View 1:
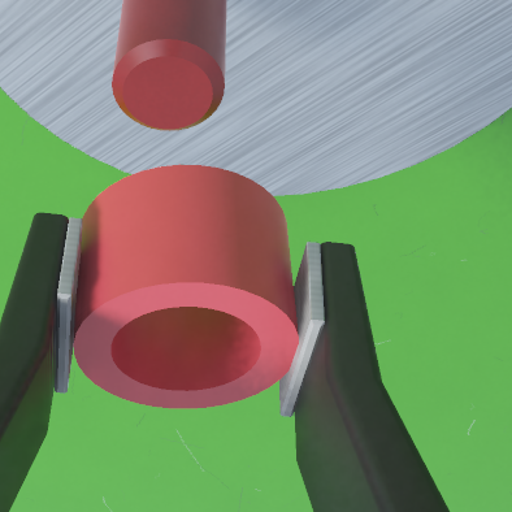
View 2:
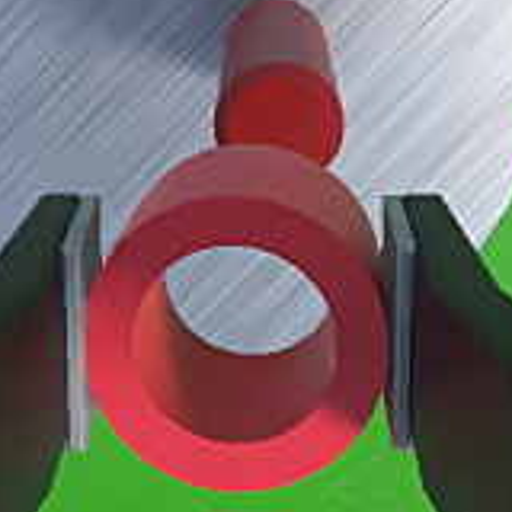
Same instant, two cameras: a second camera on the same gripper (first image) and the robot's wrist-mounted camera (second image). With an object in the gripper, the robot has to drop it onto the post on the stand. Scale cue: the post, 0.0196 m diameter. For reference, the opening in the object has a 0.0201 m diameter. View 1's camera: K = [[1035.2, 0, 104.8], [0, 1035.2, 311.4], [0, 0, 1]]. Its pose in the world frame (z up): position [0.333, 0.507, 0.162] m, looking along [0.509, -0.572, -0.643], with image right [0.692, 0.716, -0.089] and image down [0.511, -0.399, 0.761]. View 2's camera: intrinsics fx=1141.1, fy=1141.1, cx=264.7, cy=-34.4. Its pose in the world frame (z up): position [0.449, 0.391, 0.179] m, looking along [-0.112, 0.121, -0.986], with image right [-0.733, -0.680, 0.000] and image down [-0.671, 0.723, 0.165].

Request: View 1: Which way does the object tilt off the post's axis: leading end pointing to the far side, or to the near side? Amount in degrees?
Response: Near side, 4 degrees

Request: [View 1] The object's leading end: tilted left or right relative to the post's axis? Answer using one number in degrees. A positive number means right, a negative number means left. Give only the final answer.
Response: -4

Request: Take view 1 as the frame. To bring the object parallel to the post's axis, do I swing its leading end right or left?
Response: Right

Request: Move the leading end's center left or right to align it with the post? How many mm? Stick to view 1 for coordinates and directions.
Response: Left, 4.0 mm

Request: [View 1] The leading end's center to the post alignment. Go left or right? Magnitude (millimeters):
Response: Left, 4.0 mm

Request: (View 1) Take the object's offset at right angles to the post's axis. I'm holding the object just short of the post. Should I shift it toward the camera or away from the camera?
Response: I should shift it away from the camera.

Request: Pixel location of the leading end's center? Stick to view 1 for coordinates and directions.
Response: (182, 235)

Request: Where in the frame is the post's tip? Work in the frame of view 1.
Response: (167, 94)

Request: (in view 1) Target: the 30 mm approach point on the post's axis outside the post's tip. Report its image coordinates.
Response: (157, 215)

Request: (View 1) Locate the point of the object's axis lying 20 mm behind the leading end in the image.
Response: (185, 349)

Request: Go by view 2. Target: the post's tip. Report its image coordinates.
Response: (279, 129)

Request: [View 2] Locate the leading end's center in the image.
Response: (250, 270)

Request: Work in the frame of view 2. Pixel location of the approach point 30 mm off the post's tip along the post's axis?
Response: (282, 205)

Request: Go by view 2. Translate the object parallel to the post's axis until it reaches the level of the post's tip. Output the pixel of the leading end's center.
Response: (253, 159)

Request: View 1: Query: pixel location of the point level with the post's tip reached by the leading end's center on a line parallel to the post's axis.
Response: (192, 74)

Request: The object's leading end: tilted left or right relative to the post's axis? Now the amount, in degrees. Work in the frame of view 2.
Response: Right, 4 degrees

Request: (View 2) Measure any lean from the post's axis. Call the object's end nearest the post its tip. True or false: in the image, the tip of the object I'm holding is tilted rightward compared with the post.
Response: True
